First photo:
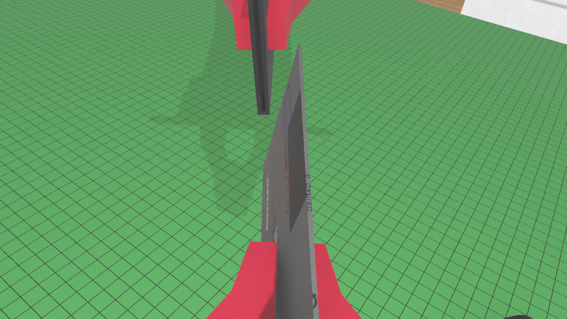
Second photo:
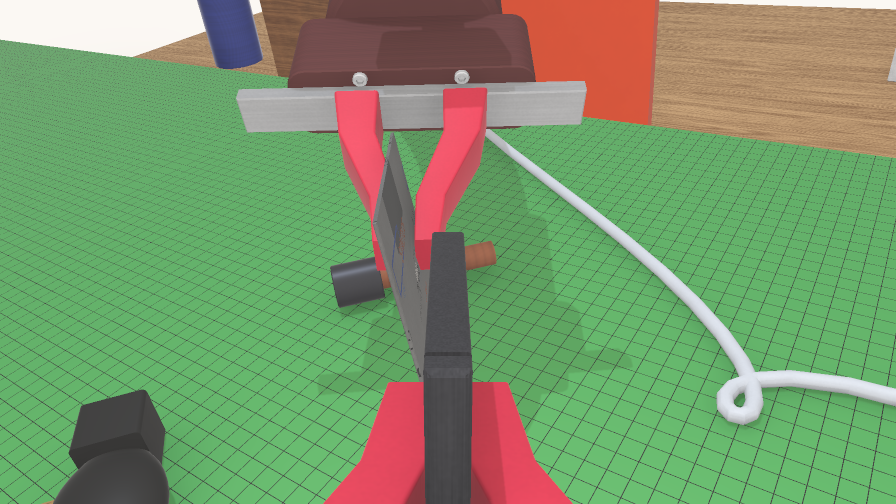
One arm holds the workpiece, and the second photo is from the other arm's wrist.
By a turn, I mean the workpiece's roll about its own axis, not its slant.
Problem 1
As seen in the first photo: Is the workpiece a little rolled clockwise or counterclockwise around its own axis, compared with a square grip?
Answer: Clockwise
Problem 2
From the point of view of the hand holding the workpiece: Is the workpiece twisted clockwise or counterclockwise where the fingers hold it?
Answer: Clockwise
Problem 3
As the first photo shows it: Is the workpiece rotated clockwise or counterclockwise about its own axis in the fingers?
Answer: Clockwise
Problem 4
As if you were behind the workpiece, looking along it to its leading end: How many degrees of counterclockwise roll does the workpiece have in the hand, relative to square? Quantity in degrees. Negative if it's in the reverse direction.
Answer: -12
